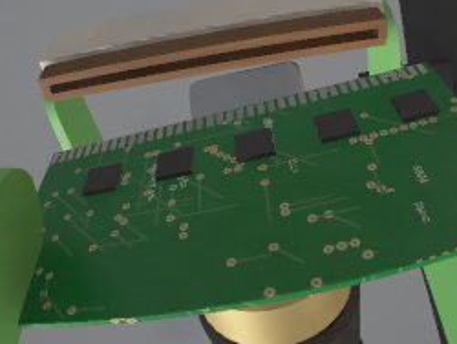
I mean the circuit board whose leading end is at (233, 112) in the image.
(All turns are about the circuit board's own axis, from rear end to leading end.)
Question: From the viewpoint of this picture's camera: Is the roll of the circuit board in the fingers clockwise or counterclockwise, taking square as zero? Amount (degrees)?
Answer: counterclockwise, 16°
